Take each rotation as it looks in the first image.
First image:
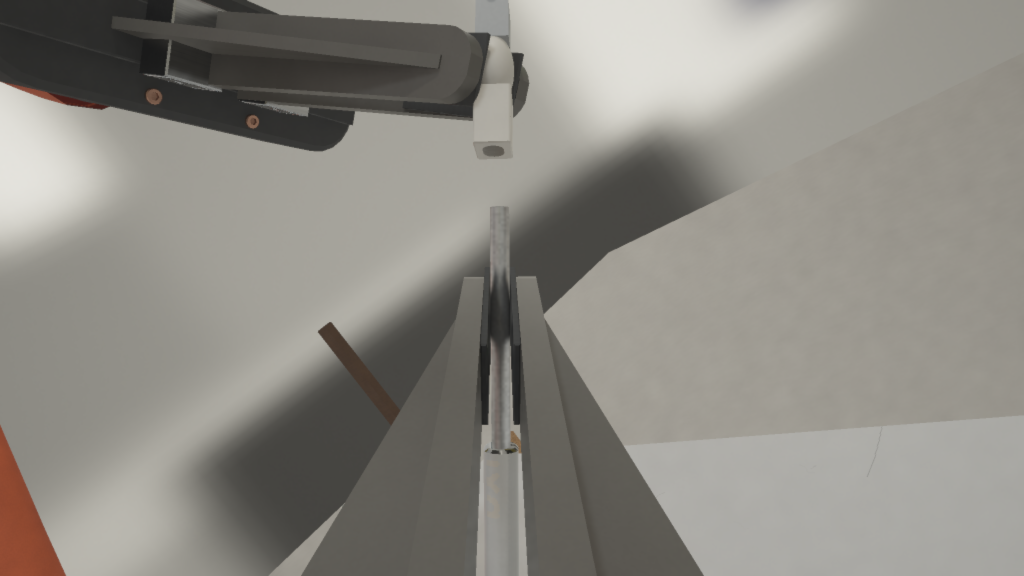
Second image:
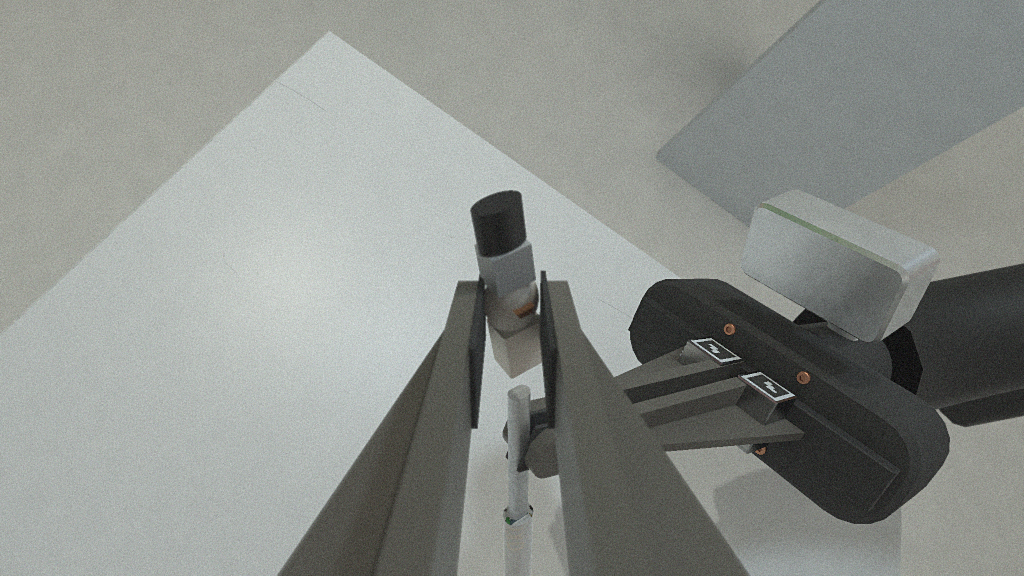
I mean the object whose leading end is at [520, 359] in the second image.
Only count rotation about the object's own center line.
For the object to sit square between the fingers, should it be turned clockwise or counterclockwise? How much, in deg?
32 degrees counterclockwise
